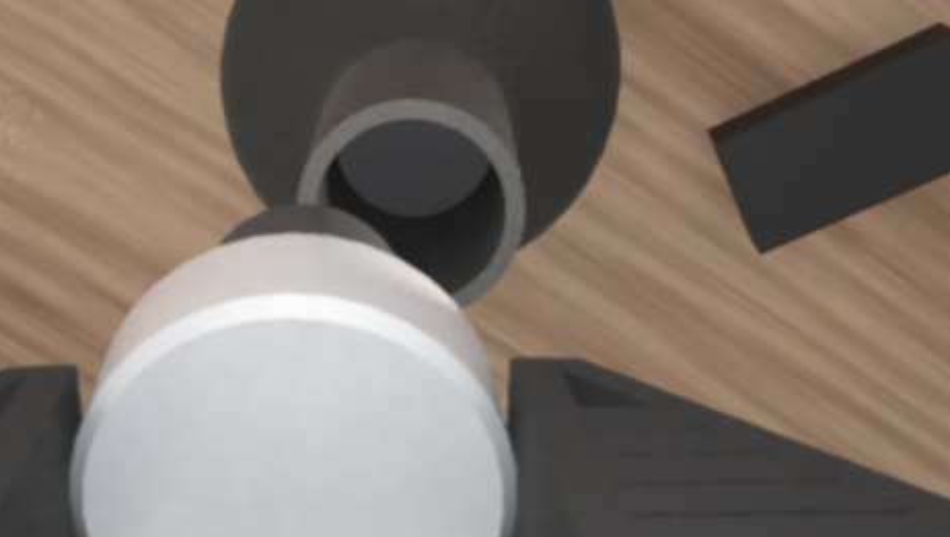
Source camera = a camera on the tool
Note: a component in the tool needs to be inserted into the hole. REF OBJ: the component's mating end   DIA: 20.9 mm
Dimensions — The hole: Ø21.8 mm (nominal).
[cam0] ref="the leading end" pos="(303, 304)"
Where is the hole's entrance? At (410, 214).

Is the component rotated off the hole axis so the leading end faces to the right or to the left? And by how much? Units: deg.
Left, 4 deg
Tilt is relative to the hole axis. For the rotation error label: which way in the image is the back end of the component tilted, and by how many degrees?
Right, 4°
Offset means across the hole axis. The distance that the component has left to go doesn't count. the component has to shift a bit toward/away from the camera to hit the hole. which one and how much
away, 2.6 mm
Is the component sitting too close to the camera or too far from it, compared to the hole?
Too close
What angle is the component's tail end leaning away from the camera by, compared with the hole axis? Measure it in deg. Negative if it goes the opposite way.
1
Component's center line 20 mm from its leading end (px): (298, 404)
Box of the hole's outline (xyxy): [315, 118, 505, 304]
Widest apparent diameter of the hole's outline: 191 px
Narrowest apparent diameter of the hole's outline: 184 px
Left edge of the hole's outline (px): (315, 200)
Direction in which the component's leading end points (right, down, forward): [0.02, -0.48, 0.88]
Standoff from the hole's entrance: 39.6 mm
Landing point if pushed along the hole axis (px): (333, 181)
